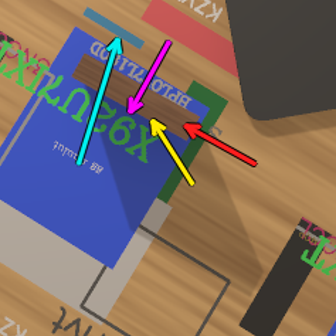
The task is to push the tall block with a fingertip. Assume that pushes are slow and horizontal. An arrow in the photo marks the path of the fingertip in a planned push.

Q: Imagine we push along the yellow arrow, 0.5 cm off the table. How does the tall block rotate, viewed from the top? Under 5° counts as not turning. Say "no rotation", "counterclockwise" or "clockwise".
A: counterclockwise
